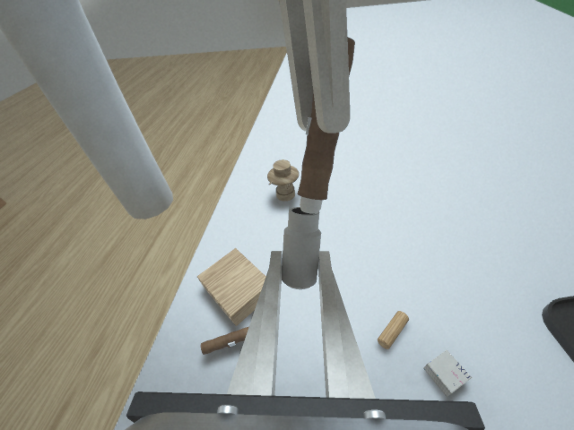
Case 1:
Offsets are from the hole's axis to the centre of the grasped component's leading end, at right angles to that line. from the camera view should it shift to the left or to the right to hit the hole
to the left

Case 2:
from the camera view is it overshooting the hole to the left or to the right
to the right

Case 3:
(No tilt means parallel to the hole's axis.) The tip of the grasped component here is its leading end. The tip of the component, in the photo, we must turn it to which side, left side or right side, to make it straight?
right

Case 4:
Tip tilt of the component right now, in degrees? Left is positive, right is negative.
+5°

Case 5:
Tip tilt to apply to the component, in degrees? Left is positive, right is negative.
-5°

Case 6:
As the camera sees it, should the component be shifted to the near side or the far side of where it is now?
the far side
